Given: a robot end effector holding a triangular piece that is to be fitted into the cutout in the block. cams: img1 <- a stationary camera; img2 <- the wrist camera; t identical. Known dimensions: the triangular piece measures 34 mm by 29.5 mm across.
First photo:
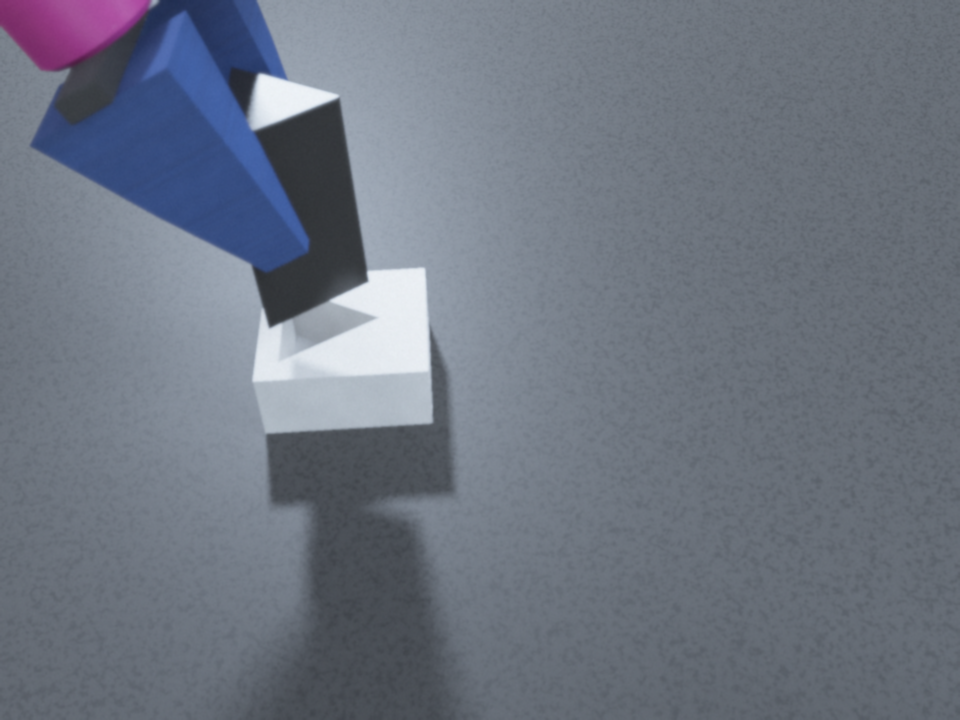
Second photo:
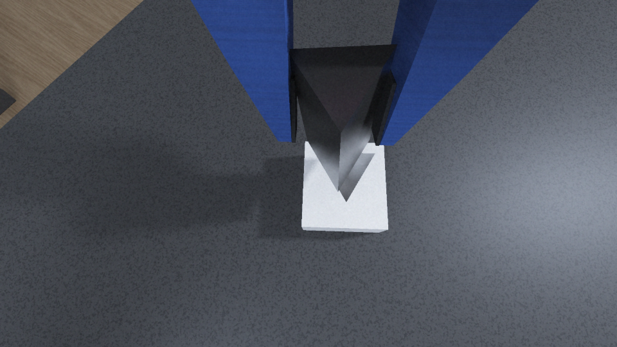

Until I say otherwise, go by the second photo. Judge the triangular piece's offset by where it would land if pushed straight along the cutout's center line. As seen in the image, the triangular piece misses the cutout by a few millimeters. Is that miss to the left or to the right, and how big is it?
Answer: To the left, 6.4 mm

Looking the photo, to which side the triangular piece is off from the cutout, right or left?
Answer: Left

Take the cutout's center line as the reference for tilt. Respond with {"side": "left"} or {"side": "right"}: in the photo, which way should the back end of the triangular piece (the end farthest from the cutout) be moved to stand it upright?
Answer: {"side": "right"}
